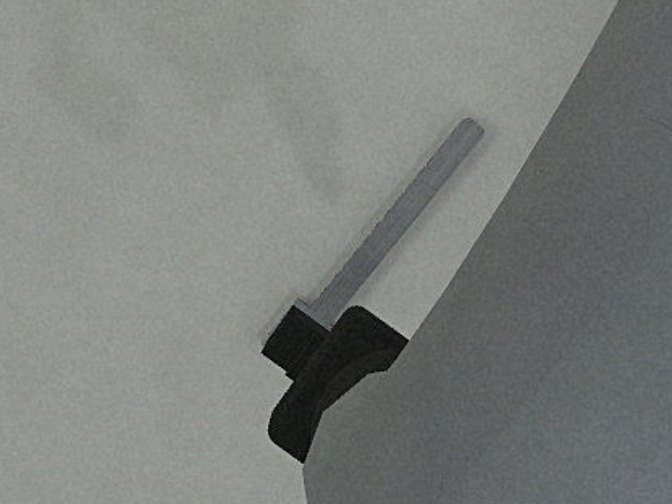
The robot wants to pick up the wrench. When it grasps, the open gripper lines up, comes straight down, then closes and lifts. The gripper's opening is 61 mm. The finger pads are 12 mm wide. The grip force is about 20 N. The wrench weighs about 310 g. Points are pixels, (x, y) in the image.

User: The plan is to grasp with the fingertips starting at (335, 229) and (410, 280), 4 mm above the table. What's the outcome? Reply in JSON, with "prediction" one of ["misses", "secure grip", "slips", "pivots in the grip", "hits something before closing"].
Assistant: {"prediction": "secure grip"}
